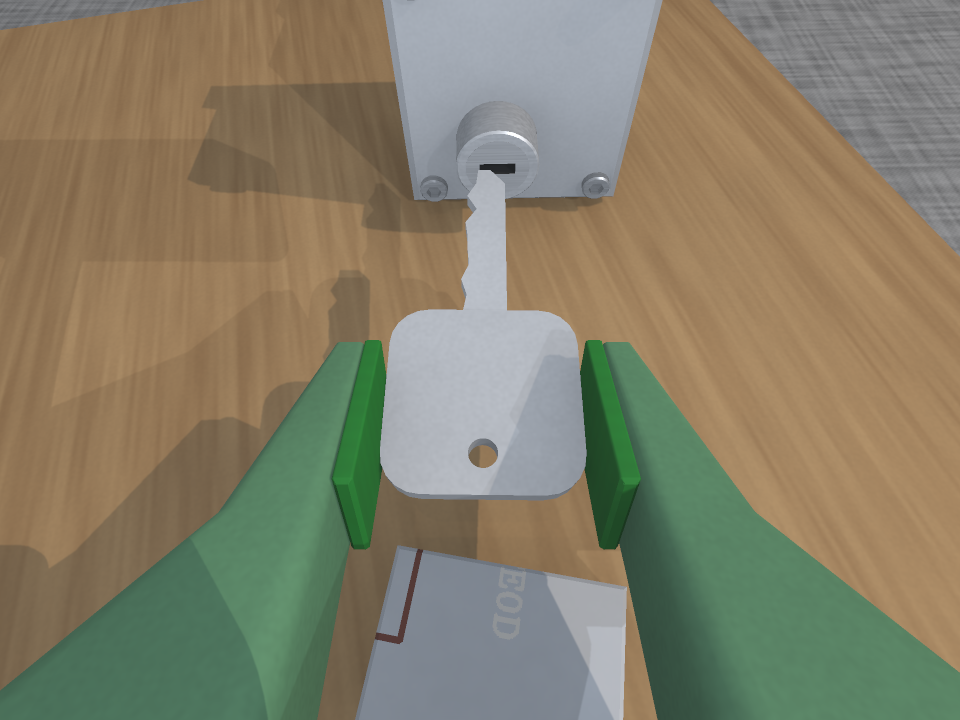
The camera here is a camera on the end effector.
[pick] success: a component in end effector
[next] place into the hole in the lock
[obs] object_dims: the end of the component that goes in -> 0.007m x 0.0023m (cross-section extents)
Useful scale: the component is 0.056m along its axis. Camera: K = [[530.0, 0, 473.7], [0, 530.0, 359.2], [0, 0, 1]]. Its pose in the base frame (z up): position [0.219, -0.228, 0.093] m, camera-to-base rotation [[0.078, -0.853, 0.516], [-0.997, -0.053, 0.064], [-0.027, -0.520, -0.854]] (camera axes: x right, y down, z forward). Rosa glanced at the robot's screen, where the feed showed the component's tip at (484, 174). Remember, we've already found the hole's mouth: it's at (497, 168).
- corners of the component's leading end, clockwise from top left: (478, 170), (490, 170), (490, 179), (478, 179)
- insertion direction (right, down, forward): [0.00, -0.85, 0.52]
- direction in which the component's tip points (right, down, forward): [0.01, -0.90, 0.43]
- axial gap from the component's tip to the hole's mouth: 14.2 mm
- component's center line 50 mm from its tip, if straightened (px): (486, 442)
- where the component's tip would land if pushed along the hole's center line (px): (483, 124)
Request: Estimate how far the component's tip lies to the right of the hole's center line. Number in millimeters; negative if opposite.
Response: -2.5
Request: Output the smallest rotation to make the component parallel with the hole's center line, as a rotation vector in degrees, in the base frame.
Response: [0, 6, 1]
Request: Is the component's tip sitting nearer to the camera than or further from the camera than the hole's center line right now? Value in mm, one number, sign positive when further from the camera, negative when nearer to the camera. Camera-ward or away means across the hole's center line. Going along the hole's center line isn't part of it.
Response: -10.3
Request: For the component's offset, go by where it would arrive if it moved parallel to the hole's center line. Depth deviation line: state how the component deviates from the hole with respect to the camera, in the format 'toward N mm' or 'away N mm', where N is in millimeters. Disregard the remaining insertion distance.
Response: toward 10.3 mm
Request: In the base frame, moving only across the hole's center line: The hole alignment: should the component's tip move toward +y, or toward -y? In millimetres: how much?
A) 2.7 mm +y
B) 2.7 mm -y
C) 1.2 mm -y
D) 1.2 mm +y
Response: B
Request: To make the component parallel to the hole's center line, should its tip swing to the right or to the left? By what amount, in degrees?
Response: left, 1°
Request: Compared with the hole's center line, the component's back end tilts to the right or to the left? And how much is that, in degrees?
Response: left, 1°
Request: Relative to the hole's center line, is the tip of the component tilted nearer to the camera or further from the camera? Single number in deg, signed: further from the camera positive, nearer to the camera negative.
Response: -6
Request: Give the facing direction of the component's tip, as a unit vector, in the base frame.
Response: [0.99, 0.06, 0.10]
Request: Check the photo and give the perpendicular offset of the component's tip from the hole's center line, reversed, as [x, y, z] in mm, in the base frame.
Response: [0.2, -2.7, -10.3]
